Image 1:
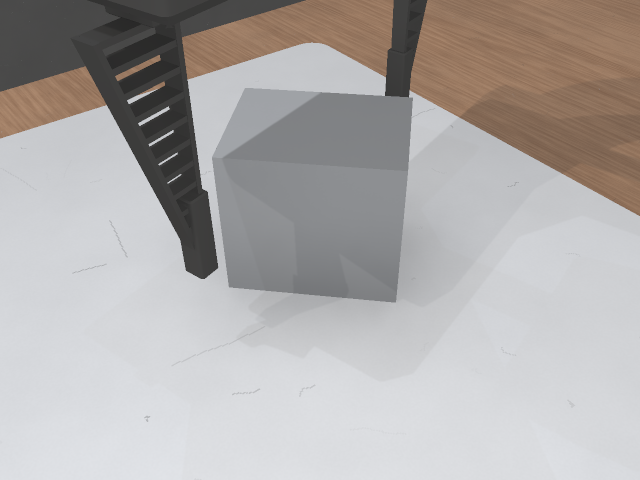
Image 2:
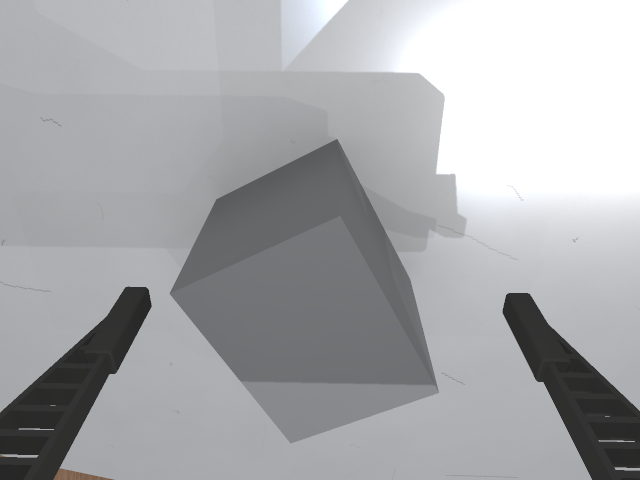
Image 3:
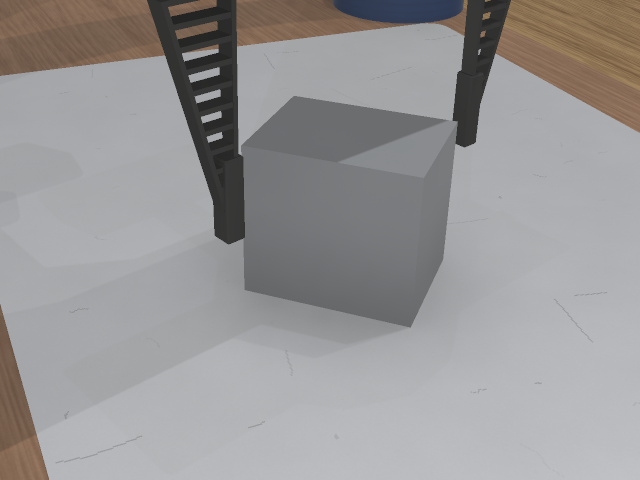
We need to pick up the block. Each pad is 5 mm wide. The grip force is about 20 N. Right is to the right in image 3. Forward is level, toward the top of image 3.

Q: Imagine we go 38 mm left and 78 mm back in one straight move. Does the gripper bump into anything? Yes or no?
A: Yes
